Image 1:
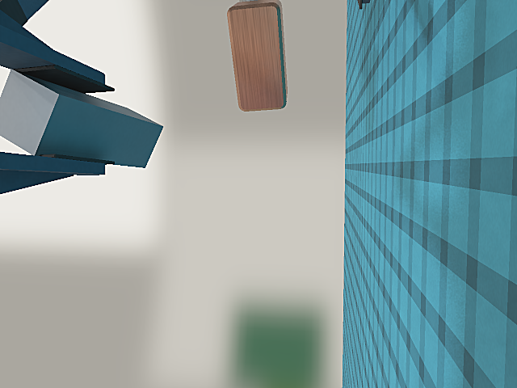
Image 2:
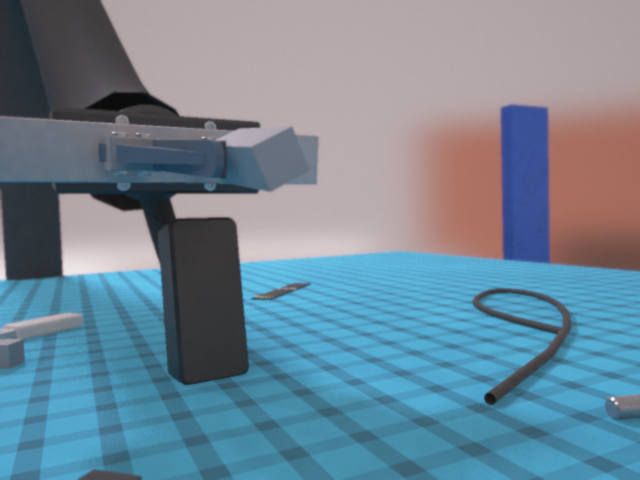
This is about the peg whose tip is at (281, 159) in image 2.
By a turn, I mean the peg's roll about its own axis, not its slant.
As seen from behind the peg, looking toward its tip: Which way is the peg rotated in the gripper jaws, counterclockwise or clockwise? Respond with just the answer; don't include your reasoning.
Clockwise
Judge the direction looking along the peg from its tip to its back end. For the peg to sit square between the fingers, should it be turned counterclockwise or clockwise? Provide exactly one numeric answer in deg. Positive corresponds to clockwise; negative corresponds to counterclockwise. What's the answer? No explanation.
27
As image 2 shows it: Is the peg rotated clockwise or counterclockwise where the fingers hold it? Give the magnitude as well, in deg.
Counterclockwise, 27°
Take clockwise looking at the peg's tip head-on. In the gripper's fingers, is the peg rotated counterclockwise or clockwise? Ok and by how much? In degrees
Counterclockwise, 27°
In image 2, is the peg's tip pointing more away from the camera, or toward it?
Toward
